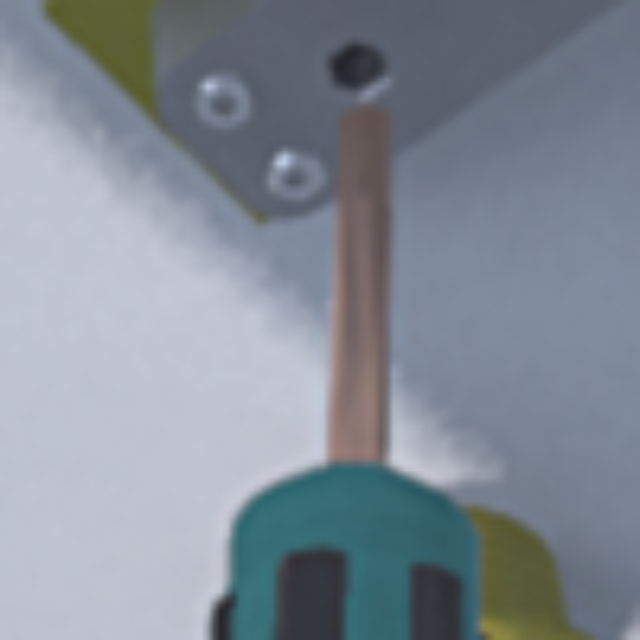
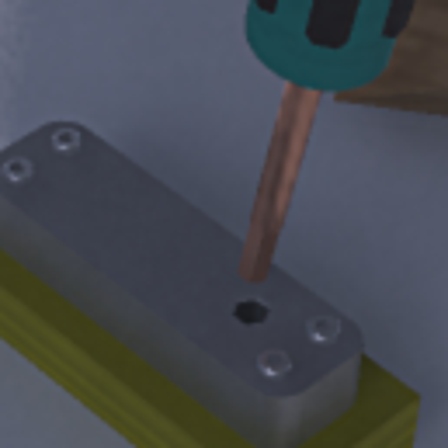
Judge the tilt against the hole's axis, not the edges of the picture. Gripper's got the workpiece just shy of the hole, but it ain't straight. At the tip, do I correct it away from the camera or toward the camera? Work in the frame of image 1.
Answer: Away
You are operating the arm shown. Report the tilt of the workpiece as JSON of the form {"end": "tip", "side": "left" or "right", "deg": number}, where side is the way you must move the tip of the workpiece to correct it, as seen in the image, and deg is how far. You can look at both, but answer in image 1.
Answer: {"end": "tip", "side": "left", "deg": 8}
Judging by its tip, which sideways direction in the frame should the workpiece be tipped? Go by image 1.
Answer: Left
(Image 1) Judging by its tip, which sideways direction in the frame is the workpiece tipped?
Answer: Right
